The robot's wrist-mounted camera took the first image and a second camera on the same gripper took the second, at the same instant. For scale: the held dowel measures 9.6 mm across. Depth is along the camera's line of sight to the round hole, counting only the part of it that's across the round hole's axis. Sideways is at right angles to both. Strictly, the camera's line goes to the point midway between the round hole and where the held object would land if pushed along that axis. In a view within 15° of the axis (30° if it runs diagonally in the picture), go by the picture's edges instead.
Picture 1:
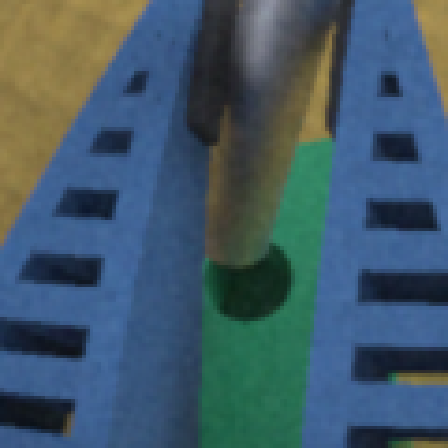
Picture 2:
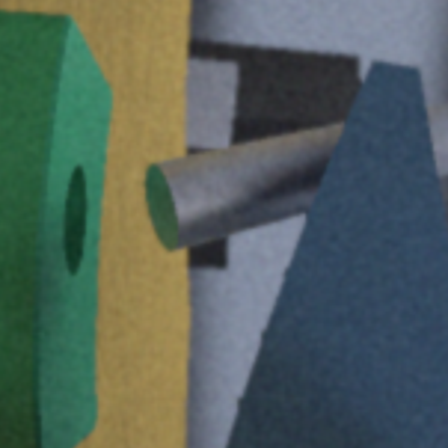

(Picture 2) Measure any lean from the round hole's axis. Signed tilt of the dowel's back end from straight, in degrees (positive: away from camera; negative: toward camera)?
+26°

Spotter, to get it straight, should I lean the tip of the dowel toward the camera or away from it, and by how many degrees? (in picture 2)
Away from the camera, 26°

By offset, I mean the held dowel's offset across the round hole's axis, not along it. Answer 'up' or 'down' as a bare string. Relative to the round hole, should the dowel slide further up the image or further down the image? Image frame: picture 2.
down

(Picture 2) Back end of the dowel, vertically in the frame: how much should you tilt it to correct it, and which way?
17°, down

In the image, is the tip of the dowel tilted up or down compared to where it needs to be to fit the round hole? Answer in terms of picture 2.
down

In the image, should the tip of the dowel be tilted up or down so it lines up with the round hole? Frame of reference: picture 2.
up
